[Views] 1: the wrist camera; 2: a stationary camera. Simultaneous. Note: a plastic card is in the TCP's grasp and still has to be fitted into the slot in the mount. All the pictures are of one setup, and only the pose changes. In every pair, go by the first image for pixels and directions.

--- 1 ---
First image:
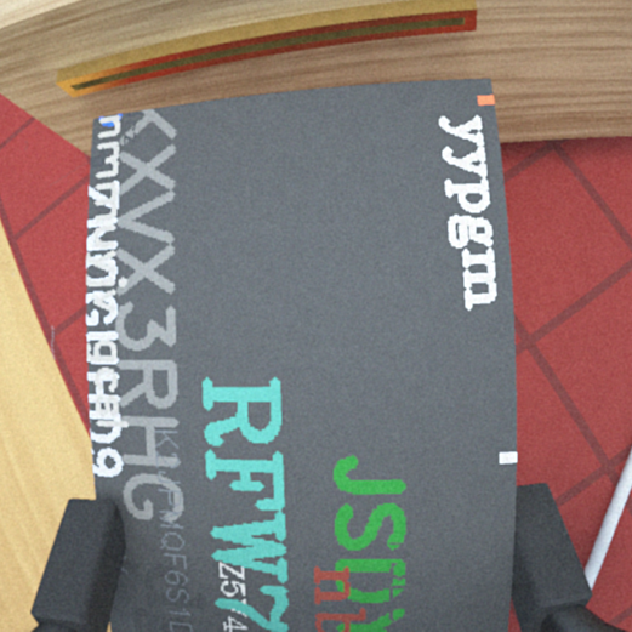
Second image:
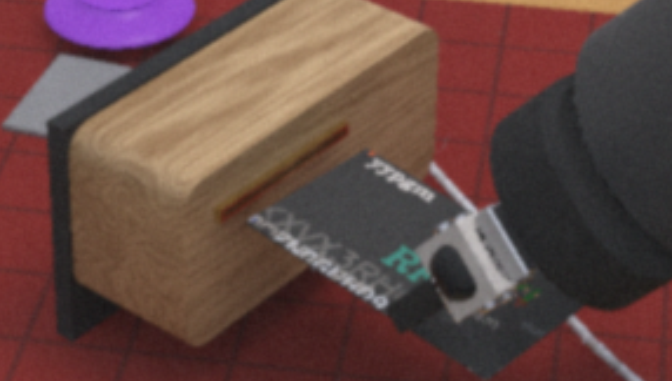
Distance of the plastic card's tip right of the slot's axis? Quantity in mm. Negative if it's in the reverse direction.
+3.8

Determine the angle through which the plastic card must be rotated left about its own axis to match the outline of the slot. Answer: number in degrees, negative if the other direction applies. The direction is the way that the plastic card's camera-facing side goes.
+3

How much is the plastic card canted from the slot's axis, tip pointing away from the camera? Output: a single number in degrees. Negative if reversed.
-6

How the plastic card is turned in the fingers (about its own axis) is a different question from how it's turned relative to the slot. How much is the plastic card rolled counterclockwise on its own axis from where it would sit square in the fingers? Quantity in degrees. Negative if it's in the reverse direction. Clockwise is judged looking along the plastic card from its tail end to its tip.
+10

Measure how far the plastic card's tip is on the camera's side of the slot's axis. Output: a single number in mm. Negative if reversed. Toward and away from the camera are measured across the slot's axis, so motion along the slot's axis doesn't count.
-2.6
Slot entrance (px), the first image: (250, 48)

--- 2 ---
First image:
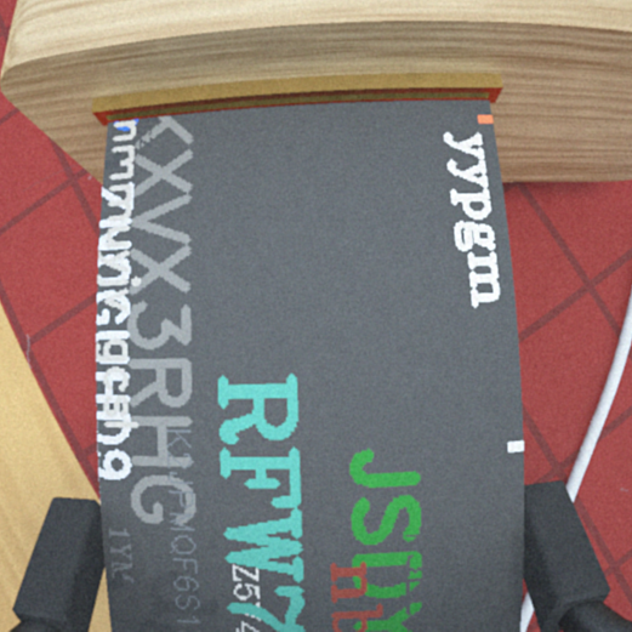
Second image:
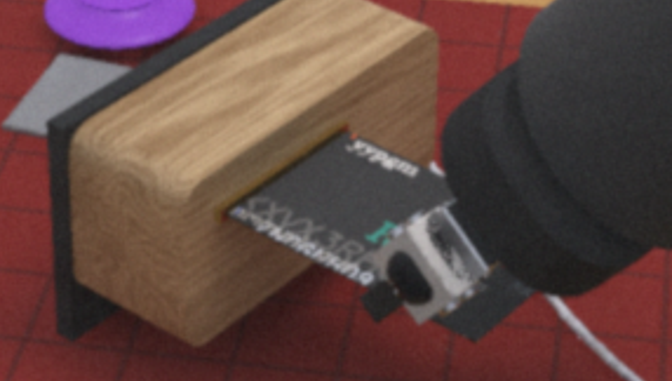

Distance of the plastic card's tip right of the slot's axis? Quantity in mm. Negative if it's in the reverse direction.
+0.1

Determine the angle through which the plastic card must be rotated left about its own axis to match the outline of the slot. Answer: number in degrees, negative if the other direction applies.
0

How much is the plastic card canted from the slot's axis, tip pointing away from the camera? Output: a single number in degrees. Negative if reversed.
0

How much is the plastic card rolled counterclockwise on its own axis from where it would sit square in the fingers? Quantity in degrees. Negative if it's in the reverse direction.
+3

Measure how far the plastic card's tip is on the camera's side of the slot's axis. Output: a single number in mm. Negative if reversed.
+0.1
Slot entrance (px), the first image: (294, 100)
